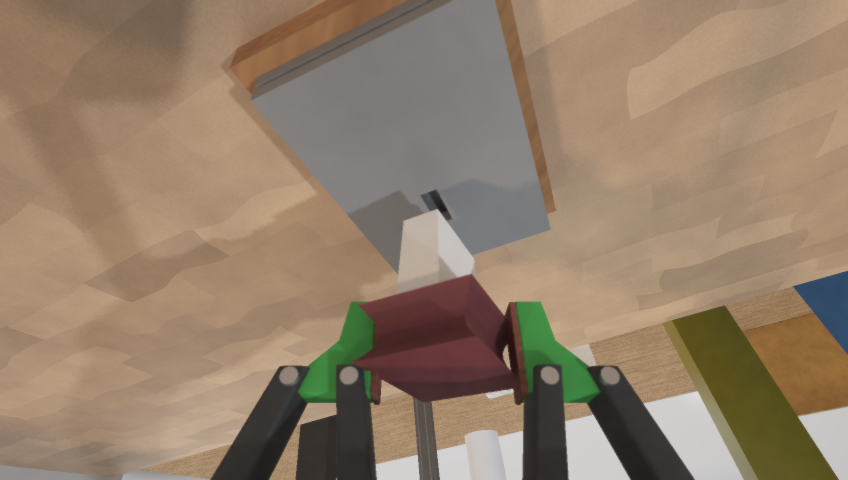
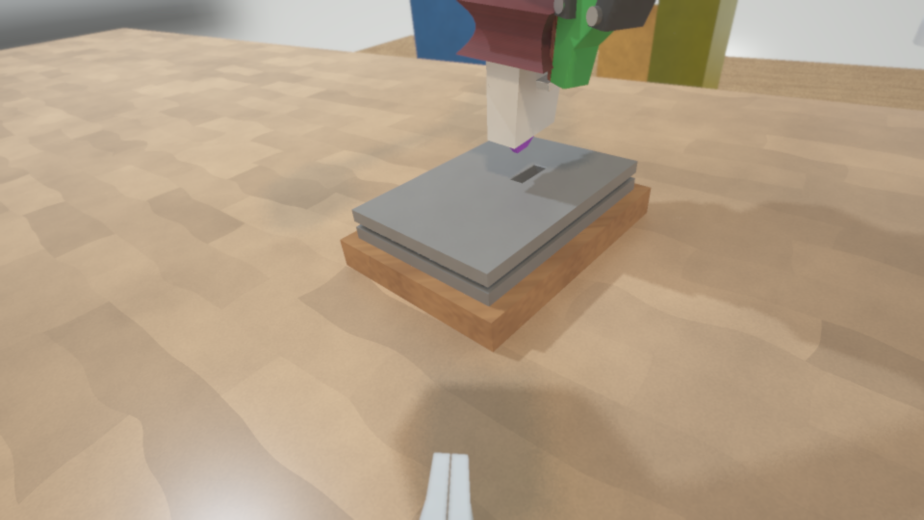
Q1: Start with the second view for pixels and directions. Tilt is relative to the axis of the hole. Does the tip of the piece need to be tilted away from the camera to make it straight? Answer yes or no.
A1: no
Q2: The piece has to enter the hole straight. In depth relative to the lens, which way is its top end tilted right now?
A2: Toward the lens
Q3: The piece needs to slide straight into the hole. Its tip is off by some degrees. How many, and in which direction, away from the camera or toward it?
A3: 4 degrees, away from the camera.
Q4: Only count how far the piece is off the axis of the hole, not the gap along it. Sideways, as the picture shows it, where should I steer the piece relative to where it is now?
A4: Further right
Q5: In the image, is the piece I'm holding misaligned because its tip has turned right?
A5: No
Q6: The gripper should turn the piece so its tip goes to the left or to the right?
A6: So the tip goes to the right.
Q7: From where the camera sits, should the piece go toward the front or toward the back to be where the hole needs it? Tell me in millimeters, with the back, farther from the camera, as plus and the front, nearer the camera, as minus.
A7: +2.2 mm
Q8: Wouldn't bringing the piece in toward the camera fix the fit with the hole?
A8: No
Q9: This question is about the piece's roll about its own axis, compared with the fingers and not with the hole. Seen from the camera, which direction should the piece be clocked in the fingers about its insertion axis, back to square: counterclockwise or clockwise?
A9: clockwise
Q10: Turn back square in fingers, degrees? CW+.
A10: +28°
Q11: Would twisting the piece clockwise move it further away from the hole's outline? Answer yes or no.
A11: No
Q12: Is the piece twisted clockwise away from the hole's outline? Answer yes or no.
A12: No
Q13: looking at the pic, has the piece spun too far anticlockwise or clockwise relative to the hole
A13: anticlockwise
